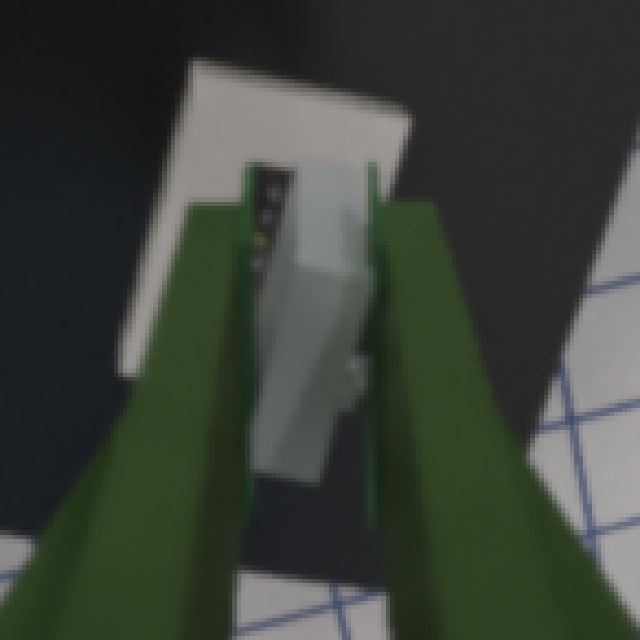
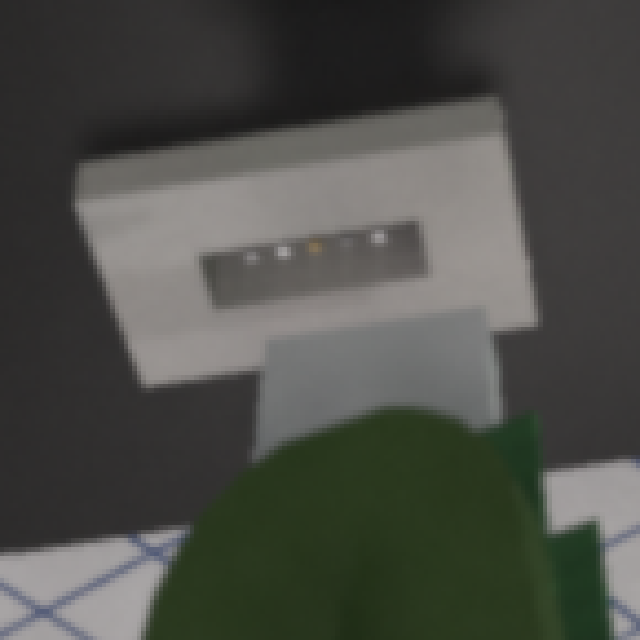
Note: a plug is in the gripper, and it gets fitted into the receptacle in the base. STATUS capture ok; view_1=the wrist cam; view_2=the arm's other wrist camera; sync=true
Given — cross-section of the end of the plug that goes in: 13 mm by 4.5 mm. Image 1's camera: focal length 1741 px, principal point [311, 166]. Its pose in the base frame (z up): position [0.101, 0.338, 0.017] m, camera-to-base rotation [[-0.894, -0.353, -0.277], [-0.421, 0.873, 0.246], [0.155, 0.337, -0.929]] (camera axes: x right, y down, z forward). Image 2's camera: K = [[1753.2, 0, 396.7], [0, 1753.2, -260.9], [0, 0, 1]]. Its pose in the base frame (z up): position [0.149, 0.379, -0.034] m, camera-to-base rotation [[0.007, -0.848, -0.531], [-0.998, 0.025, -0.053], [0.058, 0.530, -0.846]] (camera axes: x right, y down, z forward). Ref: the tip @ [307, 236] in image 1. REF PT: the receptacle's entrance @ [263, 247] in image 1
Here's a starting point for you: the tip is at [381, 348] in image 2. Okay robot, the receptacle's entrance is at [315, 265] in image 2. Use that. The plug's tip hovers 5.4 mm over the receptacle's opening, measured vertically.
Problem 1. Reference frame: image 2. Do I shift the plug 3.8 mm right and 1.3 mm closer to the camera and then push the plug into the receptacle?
Not yet. That move goes the wrong way. Tilt the plug's tail end 3.2 degrees right and 8.3 degrees farther from the camera, pivoting on its tip. Move the plug 3.8 mm left and 1.3 mm closer to the camera. Then guide it straight in.

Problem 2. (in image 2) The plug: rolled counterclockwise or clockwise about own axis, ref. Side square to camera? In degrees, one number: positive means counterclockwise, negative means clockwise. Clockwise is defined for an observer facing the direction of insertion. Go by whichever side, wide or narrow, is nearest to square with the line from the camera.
11.8

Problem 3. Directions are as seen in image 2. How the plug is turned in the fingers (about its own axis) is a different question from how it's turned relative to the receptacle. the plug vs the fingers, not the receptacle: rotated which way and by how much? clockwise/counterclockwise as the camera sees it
clockwise, 13.9°

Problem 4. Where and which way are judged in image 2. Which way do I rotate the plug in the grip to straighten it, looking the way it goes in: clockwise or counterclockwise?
counterclockwise

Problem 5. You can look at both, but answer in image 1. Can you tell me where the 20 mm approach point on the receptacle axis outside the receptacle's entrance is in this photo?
[301, 360]

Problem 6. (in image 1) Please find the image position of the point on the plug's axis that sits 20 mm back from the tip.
[306, 352]

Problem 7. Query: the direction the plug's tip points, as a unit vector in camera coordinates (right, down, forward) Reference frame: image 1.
[0.00, -0.33, 0.94]

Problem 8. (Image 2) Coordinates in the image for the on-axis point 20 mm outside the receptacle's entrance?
[322, 571]

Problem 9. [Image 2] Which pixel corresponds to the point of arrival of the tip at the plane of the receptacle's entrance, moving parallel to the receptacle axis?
[377, 276]

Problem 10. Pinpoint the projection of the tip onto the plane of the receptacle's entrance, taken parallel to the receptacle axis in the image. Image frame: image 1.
[297, 211]

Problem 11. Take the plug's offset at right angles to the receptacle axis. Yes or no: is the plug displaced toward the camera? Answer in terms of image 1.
Yes

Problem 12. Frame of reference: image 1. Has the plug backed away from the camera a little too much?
No
